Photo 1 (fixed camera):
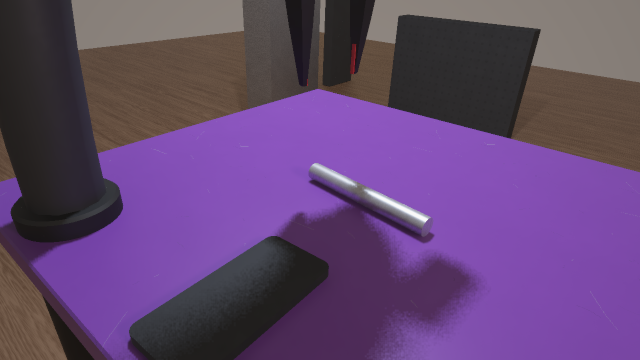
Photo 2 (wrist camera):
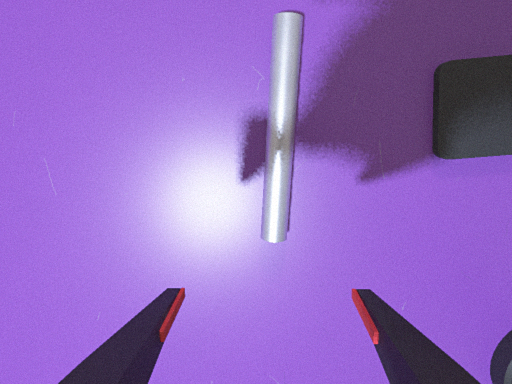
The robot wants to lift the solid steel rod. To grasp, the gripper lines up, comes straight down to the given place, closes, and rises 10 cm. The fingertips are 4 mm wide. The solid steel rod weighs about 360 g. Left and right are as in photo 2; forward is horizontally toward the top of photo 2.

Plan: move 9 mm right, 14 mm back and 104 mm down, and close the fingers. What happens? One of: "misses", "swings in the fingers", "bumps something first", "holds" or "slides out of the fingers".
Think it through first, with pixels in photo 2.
Open fingertips: (230, 241) and (327, 241)
Their height above the table: 15 mm
Way in: clear.
The fingers overlap it by 5 mm from their tips.
They meet a corner or a slope.
That's too steep for friction to hold.
Answer: slides out of the fingers
